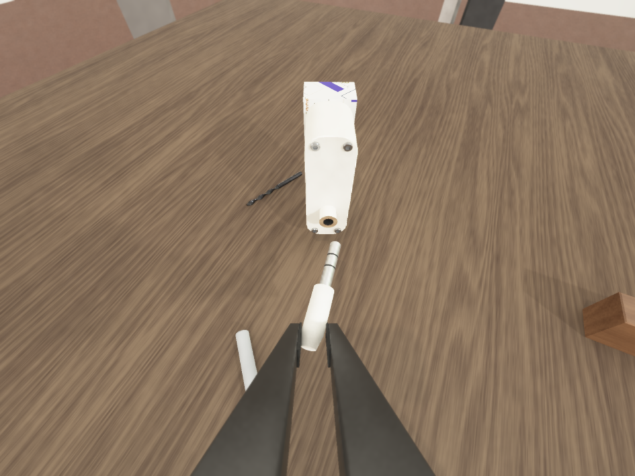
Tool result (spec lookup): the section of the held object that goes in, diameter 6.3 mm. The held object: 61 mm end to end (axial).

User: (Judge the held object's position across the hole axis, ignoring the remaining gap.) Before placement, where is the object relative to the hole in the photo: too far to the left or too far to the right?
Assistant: It's too far to the right.

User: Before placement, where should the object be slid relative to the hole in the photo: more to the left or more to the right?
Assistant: It should be slid more to the left.

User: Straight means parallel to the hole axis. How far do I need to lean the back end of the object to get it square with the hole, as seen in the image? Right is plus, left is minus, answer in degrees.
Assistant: 14°

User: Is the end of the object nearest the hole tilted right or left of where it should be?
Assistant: right

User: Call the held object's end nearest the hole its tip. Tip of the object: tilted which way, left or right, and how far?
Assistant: 14° to the right
